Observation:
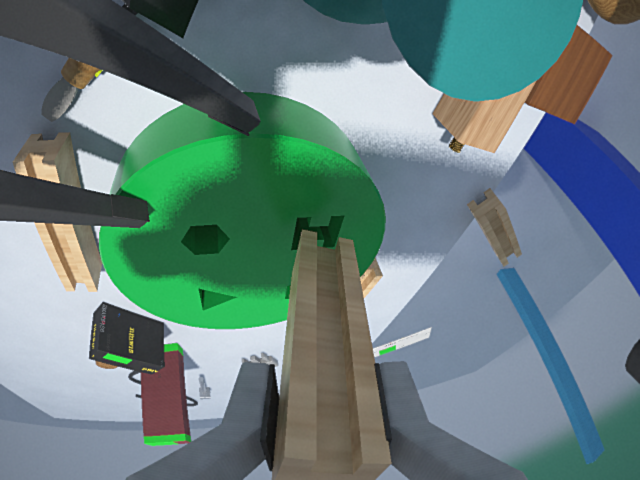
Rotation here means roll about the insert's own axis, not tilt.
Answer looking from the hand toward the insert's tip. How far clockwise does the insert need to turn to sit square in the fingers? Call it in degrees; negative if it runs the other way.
-13.3
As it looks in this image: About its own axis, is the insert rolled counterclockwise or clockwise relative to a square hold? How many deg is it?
13.3 degrees clockwise
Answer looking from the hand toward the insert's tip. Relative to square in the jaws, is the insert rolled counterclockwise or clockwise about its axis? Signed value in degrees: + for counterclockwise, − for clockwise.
-13.3
